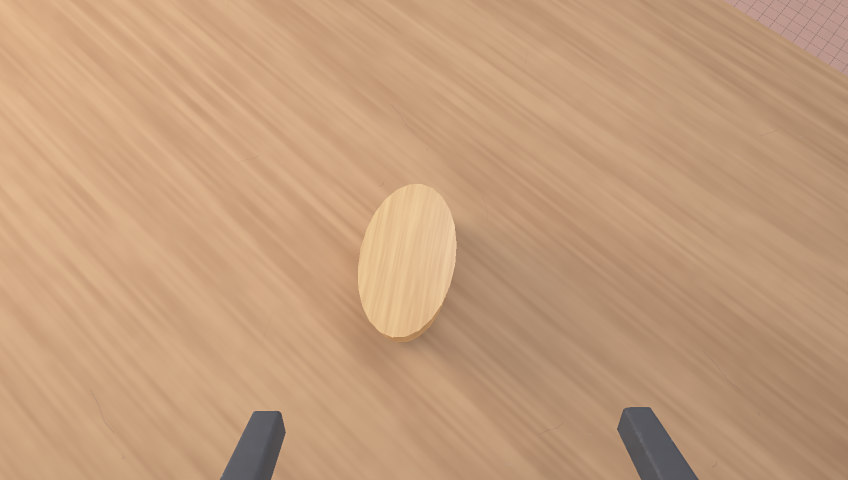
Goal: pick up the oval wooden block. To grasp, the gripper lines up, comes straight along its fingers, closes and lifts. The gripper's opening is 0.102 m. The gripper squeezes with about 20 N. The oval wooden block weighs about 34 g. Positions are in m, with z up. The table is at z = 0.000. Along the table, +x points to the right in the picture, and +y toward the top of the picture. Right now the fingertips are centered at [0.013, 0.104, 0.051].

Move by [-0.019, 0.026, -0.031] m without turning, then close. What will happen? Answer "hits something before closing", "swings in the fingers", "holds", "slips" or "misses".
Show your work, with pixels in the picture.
Open fingertips: [265, 341] and [527, 339]
Their height above the table: 0.020 m
Way in: clear.
The fingers overlap it by 0.004 m from their tips.
They meet a corner or a slope.
That's too steep for friction to hold.
Answer: slips

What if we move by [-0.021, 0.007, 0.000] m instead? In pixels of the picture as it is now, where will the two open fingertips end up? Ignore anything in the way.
[214, 400] and [548, 396]
